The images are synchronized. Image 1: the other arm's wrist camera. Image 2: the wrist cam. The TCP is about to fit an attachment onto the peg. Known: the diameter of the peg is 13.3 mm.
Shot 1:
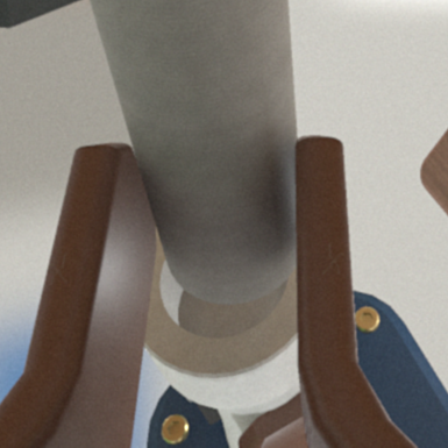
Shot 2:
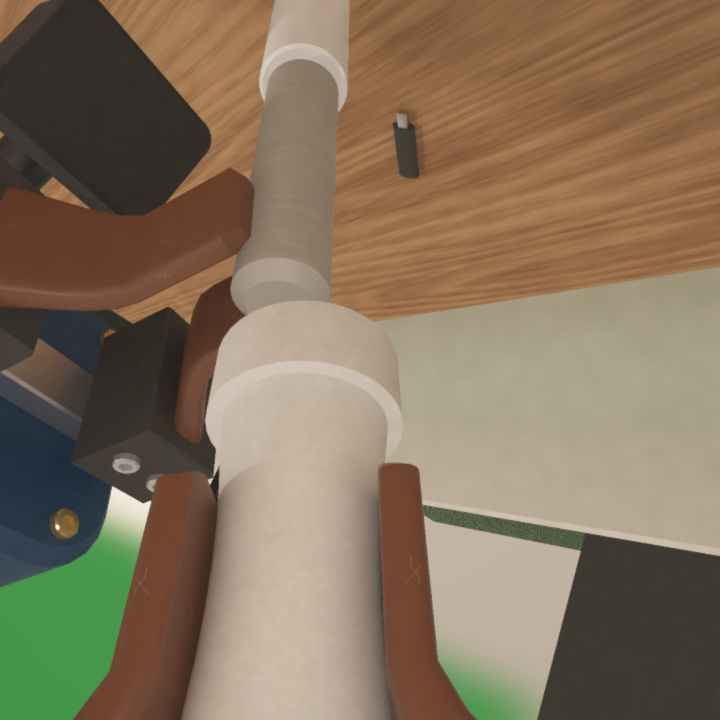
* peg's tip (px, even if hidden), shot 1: x=236, y=250
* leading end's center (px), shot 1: x=224, y=272
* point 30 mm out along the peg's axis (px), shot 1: x=260, y=383
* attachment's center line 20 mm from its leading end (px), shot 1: x=254, y=344
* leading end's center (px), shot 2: x=308, y=367
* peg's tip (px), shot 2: x=279, y=305
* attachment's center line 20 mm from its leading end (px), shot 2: x=300, y=511
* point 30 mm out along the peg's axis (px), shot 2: x=256, y=519
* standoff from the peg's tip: 9.9 mm
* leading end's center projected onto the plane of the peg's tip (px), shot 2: x=312, y=308
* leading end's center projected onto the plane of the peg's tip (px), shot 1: x=213, y=220

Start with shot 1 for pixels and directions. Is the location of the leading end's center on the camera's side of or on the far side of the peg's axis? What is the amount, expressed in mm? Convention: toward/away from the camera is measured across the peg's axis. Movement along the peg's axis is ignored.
4.0 mm to the far side

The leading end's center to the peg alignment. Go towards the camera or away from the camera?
towards

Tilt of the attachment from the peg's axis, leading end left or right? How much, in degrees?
6 degrees left

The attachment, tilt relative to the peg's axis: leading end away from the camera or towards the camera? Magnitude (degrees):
3 degrees towards

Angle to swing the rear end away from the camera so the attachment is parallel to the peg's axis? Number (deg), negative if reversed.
-3

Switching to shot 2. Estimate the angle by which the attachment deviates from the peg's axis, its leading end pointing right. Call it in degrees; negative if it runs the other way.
0
